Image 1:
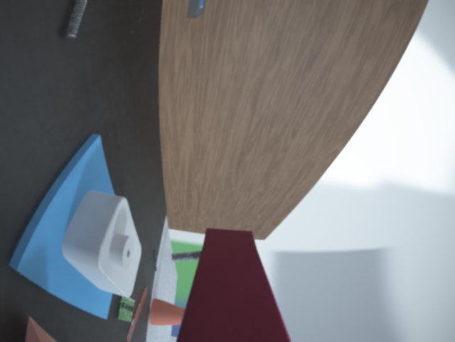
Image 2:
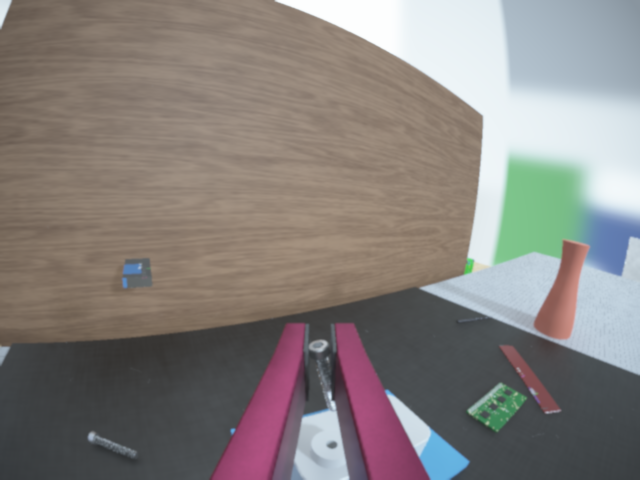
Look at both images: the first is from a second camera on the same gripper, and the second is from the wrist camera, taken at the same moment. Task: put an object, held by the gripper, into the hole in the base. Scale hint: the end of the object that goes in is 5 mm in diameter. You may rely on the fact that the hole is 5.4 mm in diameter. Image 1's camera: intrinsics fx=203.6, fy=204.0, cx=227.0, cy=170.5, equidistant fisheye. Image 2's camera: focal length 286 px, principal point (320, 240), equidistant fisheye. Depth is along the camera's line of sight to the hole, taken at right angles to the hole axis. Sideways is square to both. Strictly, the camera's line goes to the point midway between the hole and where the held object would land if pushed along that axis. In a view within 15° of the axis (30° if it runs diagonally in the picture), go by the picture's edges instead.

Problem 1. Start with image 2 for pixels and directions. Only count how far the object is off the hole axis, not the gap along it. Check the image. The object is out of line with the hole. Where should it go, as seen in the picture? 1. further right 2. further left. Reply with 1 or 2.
1
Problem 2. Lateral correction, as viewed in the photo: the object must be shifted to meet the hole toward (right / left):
Right
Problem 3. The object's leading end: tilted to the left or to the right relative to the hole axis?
Right
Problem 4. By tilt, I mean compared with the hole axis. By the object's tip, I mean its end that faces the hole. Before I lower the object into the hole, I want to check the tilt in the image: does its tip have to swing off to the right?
No
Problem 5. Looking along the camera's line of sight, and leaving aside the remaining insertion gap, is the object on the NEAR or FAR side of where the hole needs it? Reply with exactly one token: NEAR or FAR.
FAR
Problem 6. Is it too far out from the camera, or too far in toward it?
Too far out from the camera, 1.0 mm.
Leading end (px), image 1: (172, 257)
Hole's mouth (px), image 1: (128, 253)
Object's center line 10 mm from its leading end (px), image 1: (191, 255)
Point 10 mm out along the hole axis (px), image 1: (146, 256)
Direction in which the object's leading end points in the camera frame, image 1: [-0.99, 0.14, -0.04]
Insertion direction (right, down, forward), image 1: [-0.98, -0.15, -0.12]
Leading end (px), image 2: (334, 407)
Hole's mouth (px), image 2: (331, 444)
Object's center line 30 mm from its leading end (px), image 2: (319, 350)
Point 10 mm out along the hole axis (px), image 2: (334, 431)
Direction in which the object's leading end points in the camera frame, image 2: [0.21, 0.96, 0.18]
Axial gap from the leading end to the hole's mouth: 24.3 mm
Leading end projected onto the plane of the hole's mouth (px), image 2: (327, 442)
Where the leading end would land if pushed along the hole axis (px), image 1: (129, 248)
